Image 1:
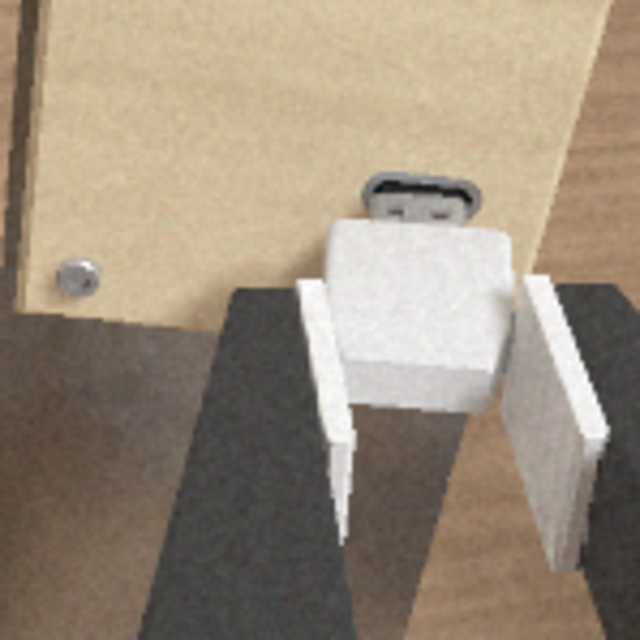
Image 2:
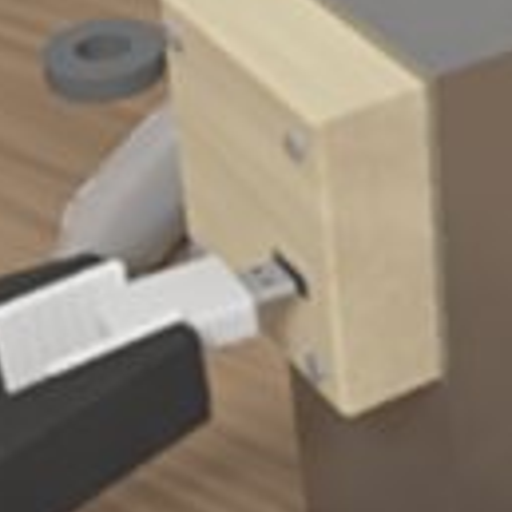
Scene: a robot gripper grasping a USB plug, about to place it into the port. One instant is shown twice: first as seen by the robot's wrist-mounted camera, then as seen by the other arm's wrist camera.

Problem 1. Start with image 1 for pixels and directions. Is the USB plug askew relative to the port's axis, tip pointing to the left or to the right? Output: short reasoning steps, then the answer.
Tip at (417, 205)
20 mm back along its center line: (413, 342)
If it were straight, that would be at (441, 342)
The difference has a component of 27.2 px to the left
At about 13.19 px/mm, that's 27.2 / 13.19 = 2.1 mm
Its tail end leans asin(2.1 / 20) = 6° that way, so its tip points to the right
So: Right
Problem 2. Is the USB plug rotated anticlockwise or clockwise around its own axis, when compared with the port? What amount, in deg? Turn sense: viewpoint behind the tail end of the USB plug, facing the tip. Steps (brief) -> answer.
Across its tip, its midline runs from (369, 202) to (465, 209)
Matched to the port, that would run from (369, 197) to (464, 213)
So it's rolled about 6° anticlockwise
So: Anticlockwise, 6°
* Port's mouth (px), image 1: (421, 198)
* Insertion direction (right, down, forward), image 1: [0.04, -0.61, 0.79]
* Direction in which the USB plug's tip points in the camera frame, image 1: [0.15, -0.61, 0.78]
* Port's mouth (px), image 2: (290, 274)
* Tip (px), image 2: (286, 277)
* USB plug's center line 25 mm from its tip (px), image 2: (112, 335)
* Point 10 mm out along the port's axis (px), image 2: (225, 300)
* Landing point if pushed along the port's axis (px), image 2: (289, 275)
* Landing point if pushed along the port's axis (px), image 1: (416, 202)
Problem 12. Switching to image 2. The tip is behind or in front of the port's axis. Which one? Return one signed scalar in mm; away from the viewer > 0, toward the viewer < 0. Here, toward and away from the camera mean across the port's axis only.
0.6
